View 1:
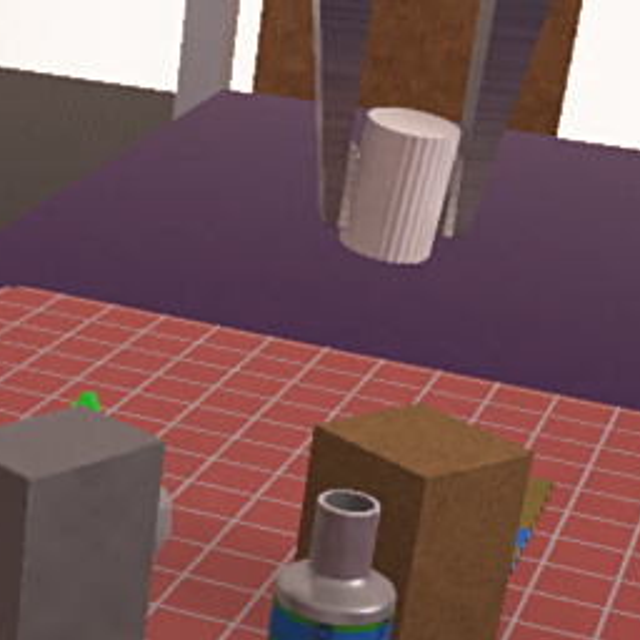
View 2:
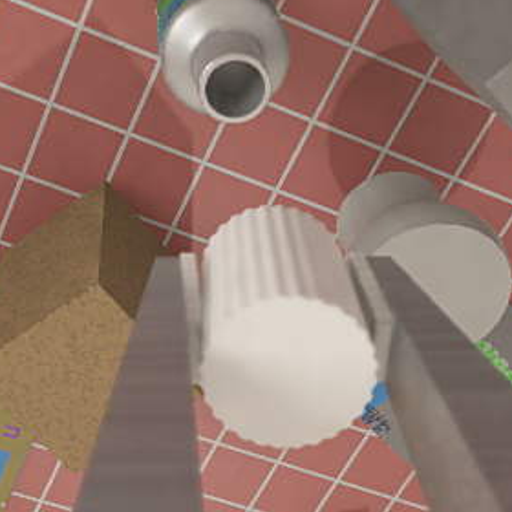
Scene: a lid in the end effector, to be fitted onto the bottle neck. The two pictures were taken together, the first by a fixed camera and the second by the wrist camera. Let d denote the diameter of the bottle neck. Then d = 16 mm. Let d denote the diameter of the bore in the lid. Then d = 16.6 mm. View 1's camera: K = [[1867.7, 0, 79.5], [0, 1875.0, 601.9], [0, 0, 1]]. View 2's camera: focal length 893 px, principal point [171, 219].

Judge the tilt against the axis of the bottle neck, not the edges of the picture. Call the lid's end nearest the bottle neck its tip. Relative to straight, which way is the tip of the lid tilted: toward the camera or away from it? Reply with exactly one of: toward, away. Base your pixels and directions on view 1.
away

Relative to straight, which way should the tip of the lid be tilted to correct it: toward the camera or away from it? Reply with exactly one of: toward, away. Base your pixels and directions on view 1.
toward

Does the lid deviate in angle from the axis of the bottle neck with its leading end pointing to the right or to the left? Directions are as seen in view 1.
Left

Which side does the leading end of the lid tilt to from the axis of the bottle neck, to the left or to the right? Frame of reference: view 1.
Left

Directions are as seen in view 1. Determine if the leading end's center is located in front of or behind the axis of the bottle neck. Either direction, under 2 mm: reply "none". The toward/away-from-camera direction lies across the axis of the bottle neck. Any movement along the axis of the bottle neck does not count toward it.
Behind

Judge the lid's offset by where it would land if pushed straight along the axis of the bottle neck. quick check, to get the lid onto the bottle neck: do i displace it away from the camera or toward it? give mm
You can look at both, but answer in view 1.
toward the camera, 8 mm
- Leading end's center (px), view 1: [384, 245]
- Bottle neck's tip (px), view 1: [349, 502]
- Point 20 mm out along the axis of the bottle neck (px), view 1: [360, 427]
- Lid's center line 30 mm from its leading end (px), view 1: [414, 123]
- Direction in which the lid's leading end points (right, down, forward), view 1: [-0.15, 0.85, 0.51]
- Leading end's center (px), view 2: [271, 270]
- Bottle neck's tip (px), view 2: [235, 89]
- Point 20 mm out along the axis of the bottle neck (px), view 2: [245, 122]
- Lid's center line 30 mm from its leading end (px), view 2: [287, 374]
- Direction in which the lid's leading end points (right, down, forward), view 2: [0.04, -0.38, 0.93]
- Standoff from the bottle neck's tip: 64 mm
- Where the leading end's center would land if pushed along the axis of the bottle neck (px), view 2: [232, 123]
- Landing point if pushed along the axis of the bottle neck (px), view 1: [346, 490]

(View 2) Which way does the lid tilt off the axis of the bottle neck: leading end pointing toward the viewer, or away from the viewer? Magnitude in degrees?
Away, 5.9°

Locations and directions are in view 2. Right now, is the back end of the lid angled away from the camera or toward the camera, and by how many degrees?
Toward the camera, 5.9 degrees
